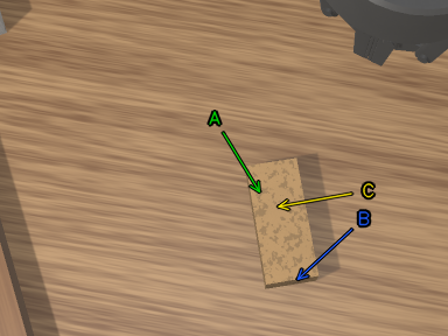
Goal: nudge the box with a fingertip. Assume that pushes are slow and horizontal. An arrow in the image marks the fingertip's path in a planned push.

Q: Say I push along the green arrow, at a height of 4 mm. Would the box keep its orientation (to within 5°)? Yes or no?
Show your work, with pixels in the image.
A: The push goes from (223, 132) to (259, 191).
In the image, it goes mostly down.
The center of mass is at (280, 223).
The push's line passes through the center of mass.
Pushing down, through the center of mass, slides it with almost no turn.
Answer: Yes
